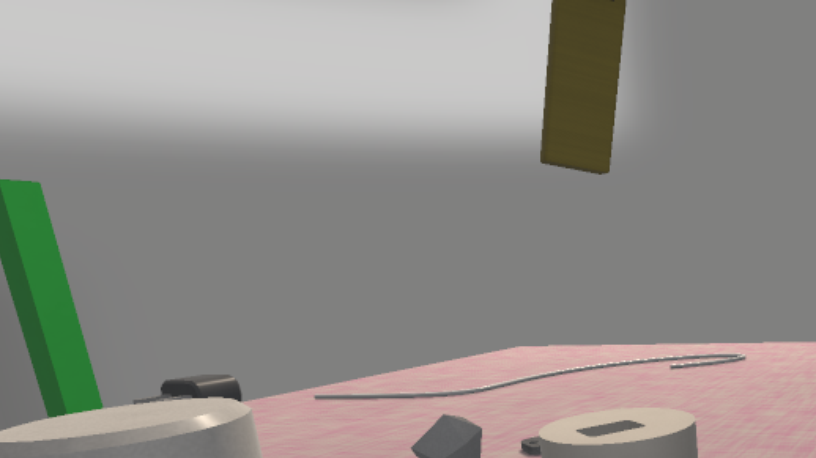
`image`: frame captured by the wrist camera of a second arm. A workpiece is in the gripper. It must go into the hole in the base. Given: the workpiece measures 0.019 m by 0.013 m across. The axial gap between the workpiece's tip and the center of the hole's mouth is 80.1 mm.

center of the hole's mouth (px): (610, 428)
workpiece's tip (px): (574, 167)
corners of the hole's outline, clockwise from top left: (573, 430), (628, 419), (647, 426), (591, 437)
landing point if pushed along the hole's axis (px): (601, 426)
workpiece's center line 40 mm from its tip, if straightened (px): (558, 20)
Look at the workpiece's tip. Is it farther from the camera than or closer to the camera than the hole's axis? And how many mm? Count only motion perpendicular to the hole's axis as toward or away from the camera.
Hard to tell from this view: probably between 3.0 mm closer and 7.0 mm farther. I'd look again from closer, or from another side.
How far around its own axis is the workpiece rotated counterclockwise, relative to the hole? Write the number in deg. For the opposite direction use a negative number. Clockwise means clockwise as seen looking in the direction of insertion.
-13
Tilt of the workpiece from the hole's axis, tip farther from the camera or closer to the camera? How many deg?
farther, 4°
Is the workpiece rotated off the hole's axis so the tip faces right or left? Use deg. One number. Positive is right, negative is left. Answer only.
-11
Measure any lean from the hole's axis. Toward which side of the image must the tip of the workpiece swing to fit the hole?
Right
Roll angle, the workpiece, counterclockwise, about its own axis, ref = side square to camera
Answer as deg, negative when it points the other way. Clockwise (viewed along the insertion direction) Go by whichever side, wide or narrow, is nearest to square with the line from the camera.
9
